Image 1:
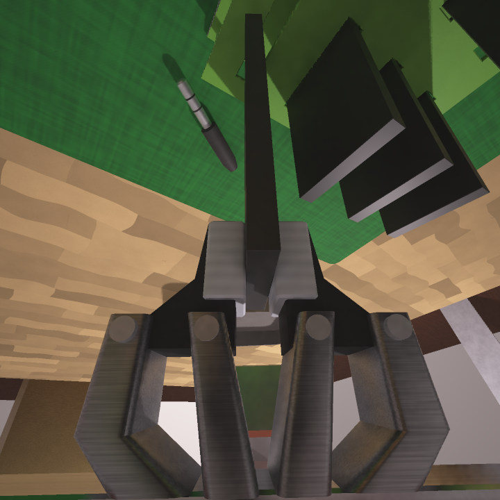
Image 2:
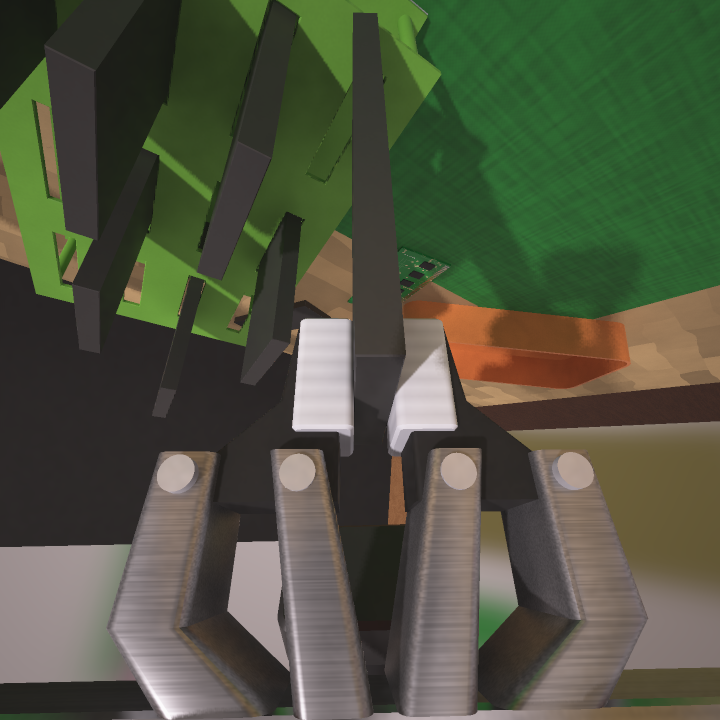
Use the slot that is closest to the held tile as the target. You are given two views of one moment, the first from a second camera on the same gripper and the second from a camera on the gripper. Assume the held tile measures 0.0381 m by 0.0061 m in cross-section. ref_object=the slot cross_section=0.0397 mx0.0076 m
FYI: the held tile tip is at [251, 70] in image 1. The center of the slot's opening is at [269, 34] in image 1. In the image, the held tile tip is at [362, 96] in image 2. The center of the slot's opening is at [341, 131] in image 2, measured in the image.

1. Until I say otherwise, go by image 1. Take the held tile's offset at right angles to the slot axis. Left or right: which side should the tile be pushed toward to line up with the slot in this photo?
right

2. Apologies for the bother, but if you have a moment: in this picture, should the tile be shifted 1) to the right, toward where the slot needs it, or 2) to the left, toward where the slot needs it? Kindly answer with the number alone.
1

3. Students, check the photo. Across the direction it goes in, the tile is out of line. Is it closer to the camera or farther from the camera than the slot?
Farther

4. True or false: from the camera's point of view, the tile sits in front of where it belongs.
False

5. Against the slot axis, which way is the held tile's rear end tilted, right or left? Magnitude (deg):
0°

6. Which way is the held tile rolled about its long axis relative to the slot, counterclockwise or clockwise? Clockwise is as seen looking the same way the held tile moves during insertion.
Counterclockwise

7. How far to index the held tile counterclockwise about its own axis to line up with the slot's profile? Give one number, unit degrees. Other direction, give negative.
-29
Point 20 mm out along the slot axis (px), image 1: [271, 61]
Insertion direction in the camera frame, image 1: [-0.01, -0.87, 0.49]
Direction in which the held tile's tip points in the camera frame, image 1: [-0.01, -0.87, 0.49]
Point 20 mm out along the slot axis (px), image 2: [340, 170]
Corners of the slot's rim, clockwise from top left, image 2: [363, 62], [386, 78], [325, 183], [305, 174]
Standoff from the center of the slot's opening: 2.7 mm
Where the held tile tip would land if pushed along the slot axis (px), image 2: [362, 91]
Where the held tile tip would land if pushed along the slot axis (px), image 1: [251, 67]
